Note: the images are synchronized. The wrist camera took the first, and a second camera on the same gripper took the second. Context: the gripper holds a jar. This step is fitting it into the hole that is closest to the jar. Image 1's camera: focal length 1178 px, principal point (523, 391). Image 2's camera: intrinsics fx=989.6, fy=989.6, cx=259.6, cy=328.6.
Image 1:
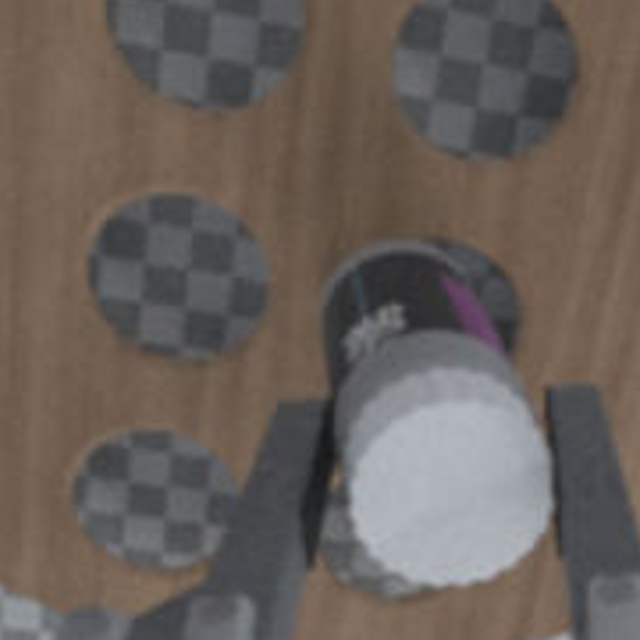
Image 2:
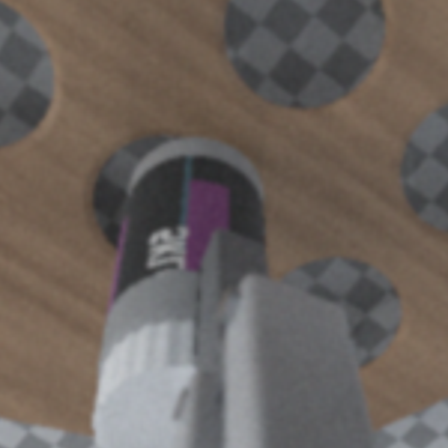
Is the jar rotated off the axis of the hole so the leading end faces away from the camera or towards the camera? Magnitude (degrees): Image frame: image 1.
2° away
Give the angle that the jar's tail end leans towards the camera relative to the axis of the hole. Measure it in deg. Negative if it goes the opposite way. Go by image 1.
2
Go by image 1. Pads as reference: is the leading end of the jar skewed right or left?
Left
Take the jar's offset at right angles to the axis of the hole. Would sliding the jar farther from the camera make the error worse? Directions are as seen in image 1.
No
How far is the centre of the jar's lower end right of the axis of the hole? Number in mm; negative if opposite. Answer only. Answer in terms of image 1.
-7.9
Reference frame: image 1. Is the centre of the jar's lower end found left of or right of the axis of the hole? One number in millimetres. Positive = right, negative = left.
-7.9
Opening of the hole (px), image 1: (436, 322)
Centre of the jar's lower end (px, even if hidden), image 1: (397, 311)
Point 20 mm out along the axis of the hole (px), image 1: (439, 362)
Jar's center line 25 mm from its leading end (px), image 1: (411, 355)
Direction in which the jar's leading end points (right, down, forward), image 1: [-0.20, -0.39, 0.90]
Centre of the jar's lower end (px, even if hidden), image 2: (197, 194)
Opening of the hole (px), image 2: (166, 207)
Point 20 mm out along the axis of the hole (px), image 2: (161, 244)
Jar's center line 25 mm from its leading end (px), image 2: (193, 253)
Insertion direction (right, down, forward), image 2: [-0.02, -0.52, 0.85]
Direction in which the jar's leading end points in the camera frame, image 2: [-0.02, -0.61, 0.79]
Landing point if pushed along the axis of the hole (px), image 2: (197, 186)
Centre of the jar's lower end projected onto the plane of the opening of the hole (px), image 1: (397, 303)
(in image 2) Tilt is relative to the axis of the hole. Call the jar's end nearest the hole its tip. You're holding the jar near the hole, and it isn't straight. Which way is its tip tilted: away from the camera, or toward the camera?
toward
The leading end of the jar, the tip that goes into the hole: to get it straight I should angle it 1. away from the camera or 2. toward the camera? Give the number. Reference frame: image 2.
1
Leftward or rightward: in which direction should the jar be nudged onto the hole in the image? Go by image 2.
Leftward
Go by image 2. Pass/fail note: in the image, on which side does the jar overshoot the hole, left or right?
Right
